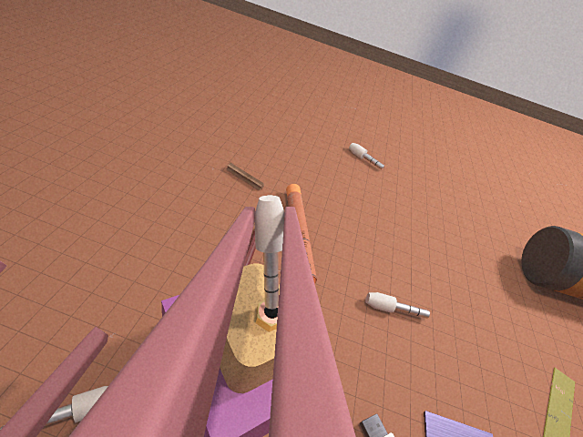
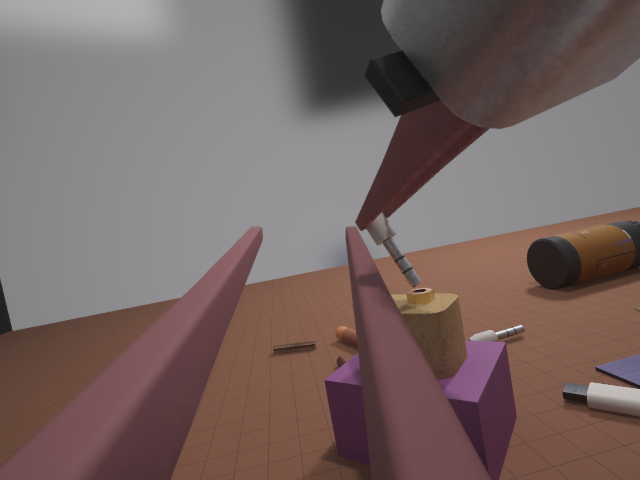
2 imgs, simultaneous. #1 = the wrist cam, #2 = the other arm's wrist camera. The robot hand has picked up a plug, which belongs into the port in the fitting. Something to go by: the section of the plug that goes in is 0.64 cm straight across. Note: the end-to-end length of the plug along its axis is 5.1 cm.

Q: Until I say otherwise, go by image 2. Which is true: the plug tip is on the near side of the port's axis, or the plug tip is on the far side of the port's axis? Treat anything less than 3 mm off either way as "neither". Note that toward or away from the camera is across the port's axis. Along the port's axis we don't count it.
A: neither
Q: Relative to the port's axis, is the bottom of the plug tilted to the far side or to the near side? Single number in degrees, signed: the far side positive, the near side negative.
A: -13
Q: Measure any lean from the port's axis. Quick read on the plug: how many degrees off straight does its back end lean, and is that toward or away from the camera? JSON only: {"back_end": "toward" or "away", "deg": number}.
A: {"back_end": "away", "deg": 13}
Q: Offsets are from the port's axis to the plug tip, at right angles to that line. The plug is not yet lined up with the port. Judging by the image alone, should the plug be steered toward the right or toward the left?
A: Toward the right
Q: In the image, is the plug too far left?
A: Yes
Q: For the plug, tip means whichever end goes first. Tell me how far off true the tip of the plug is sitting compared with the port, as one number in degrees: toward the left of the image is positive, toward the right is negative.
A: -24°
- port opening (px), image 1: (271, 311)
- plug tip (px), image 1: (271, 306)
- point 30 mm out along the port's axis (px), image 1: (286, 273)
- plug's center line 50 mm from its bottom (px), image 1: (269, 201)
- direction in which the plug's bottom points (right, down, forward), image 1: [0.00, 0.94, 0.35]
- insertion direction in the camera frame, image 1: [-0.24, 0.70, 0.68]
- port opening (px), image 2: (419, 290)
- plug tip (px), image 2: (417, 285)
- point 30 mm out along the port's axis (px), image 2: (410, 235)
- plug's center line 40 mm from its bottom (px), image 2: (376, 224)
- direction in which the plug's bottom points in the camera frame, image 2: [0.51, 0.83, -0.23]
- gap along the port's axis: 2.9 mm
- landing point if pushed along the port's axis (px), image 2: (418, 290)
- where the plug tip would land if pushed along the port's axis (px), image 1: (270, 309)
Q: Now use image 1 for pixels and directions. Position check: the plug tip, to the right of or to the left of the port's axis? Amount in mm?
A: left, 0.7 mm
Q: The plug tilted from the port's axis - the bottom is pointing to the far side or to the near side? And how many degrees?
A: near side, 20 degrees
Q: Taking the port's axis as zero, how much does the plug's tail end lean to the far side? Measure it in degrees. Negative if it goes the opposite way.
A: +20
